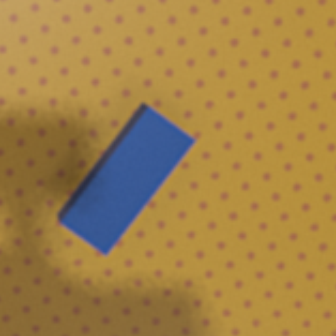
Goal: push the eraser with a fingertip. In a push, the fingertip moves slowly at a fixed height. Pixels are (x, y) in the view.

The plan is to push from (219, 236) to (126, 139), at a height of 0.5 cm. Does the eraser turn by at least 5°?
Yes.
